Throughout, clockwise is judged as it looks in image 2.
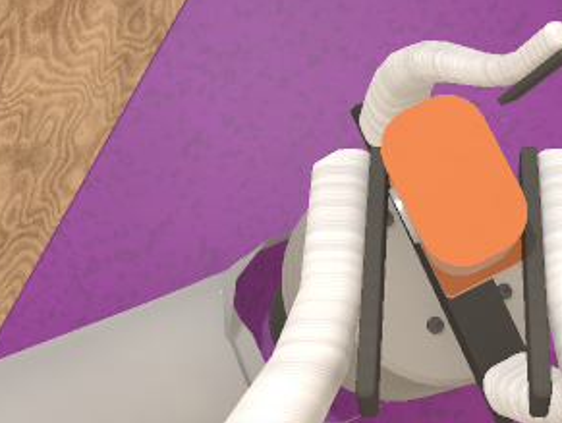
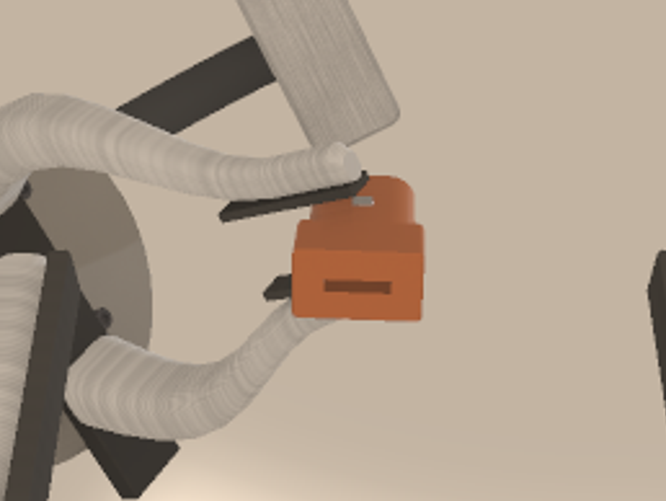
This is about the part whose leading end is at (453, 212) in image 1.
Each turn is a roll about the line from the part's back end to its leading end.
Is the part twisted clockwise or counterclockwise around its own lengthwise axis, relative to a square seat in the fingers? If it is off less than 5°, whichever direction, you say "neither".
clockwise
